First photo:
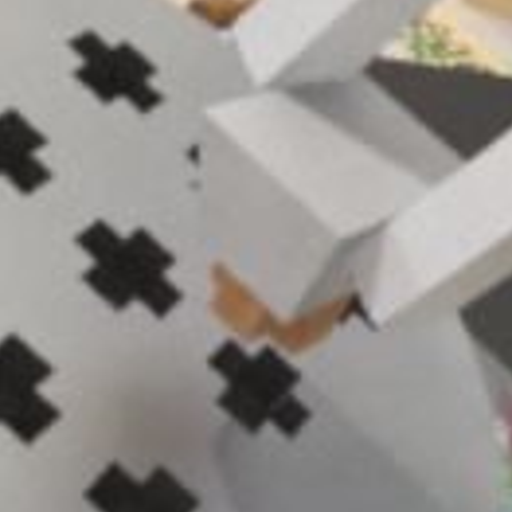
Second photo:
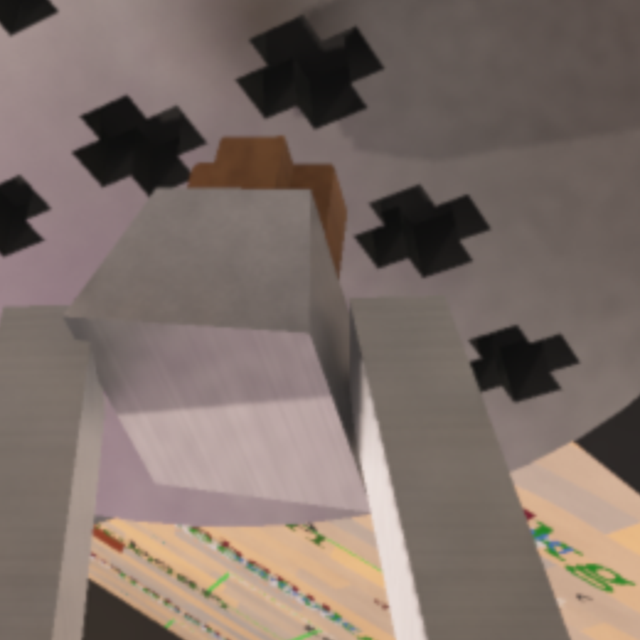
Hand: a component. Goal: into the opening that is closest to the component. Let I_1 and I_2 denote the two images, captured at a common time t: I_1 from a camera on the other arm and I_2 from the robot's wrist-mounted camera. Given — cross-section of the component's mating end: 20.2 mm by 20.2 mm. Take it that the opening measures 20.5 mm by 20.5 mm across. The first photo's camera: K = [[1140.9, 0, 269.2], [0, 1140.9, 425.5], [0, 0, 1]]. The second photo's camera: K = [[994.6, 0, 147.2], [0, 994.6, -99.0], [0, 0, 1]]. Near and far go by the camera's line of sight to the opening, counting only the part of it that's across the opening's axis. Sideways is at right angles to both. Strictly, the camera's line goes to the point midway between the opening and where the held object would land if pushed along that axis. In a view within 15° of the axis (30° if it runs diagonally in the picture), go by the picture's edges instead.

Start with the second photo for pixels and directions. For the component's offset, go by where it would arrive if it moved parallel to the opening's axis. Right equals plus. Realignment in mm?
6.6 mm
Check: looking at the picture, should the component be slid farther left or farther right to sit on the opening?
Farther right
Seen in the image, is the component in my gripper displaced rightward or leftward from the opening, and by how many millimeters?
Leftward, 6.6 mm
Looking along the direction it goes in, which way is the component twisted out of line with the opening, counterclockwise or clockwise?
It's twisted 17° clockwise out of line.
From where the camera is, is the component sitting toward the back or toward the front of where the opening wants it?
back
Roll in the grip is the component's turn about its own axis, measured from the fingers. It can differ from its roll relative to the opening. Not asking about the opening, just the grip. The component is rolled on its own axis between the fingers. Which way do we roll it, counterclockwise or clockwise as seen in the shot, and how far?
Clockwise, 13°
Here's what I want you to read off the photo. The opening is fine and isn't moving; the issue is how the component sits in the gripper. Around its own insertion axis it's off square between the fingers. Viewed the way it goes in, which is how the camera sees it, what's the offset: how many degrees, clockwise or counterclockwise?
13 degrees counterclockwise
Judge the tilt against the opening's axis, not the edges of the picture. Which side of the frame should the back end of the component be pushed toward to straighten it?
Right
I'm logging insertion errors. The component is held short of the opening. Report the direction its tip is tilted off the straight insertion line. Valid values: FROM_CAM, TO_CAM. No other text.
TO_CAM
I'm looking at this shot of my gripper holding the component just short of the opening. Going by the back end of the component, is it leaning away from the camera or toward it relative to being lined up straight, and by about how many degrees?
Away from the camera, 5°
